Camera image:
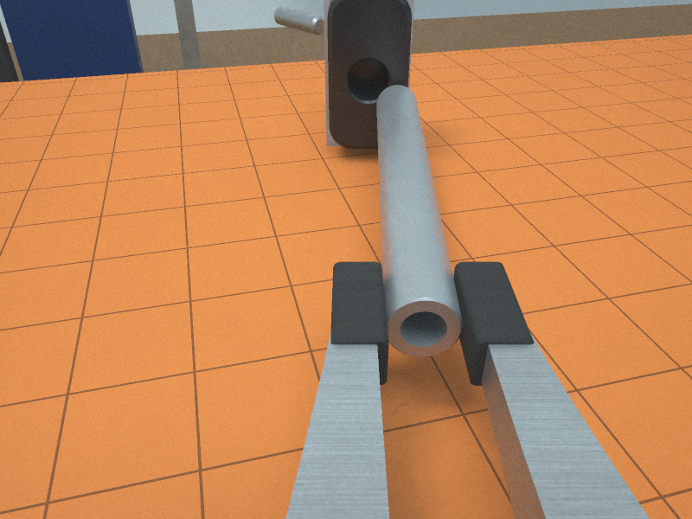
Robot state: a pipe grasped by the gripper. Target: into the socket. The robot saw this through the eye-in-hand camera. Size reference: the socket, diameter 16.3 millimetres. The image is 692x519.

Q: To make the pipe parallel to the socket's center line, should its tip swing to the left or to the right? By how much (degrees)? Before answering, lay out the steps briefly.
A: Tip at (396, 105)
50 mm back along its center line: (402, 156)
If it were straight, that would be at (405, 156)
The difference has a component of 2.8 px to the left
At about 3.08 px/mm, that's 2.8 / 3.08 = 0.9 mm
Its rear end leans asin(0.9 / 50) = 1° that way, so its tip points to the right
Final answer: left, 1 degree

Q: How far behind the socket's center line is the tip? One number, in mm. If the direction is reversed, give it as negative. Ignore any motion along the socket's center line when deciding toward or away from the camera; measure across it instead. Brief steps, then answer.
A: Tip at (396, 105), socket at (368, 81)
Gap along the axis ≈ 2.8 mm
Pushed straight in, it lands at (396, 102)
Its miss has a component of 25.3 px away from the viewer
Scale that way ≈ 2.48 px/mm
Offset = 25.3 / 2.48 = 10.2 mm
Final answer: 10.2
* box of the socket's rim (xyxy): [348, 60, 389, 101]
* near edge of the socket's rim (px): (365, 60)
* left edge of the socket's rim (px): (348, 84)
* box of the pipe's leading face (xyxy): [376, 85, 416, 124]
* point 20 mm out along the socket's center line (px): (369, 97)
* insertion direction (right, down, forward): [0.01, -0.56, 0.83]
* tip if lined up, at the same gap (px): (368, 83)
